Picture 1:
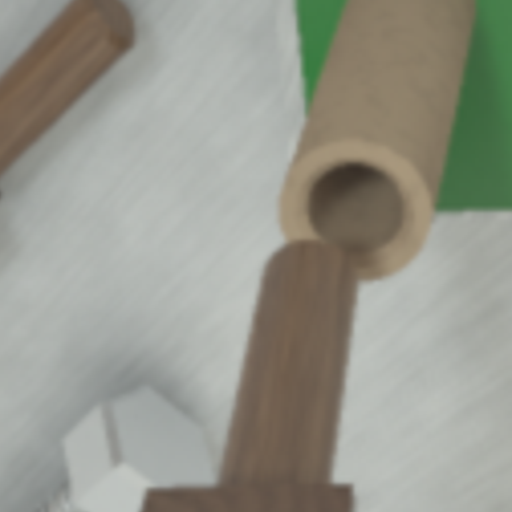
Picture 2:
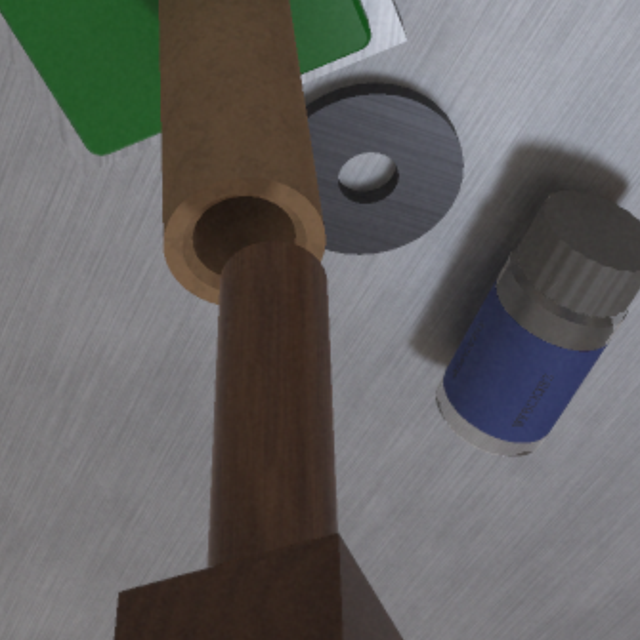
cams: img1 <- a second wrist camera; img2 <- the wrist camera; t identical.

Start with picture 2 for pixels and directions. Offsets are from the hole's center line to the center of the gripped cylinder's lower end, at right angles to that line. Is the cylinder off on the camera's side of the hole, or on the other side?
the camera's side
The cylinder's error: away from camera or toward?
Toward the camera.
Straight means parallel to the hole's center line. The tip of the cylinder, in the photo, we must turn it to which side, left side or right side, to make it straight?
left
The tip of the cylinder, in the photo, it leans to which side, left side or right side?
right
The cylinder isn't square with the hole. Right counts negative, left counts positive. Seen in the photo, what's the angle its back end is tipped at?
4°
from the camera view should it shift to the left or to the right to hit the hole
to the left
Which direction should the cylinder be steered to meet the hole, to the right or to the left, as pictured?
It should be steered to the left.
